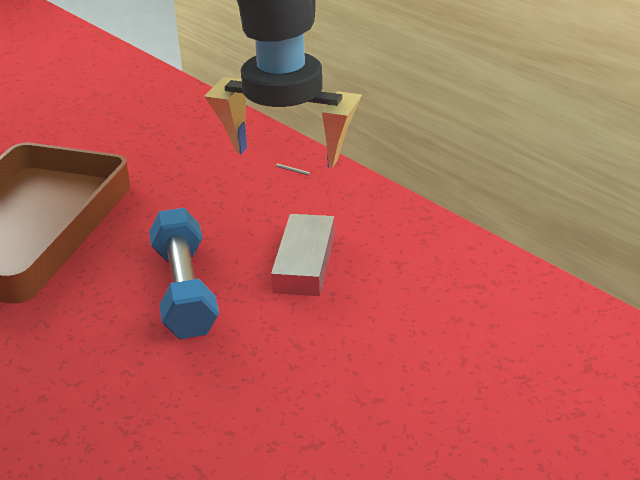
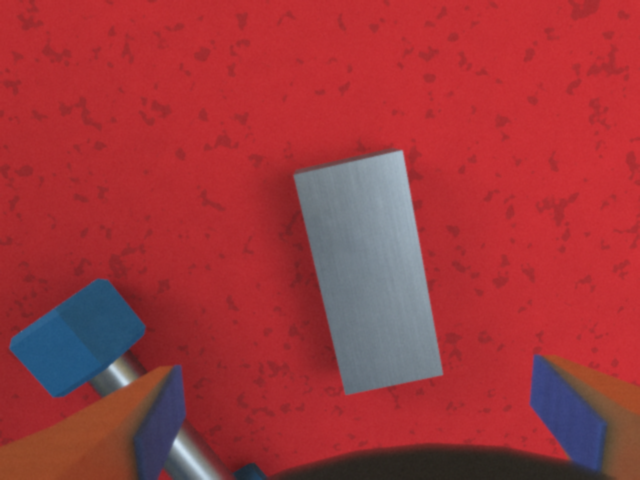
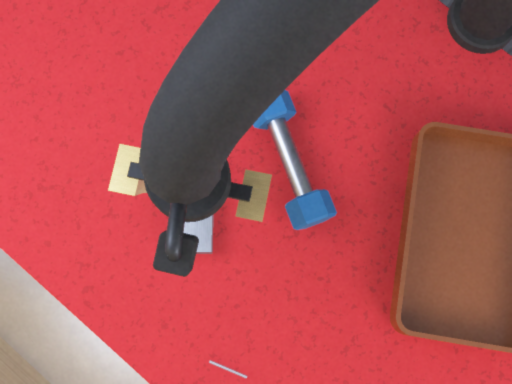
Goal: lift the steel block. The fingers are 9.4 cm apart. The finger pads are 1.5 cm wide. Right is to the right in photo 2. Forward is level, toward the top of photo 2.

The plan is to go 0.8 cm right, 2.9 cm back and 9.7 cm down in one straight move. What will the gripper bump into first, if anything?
Nothing
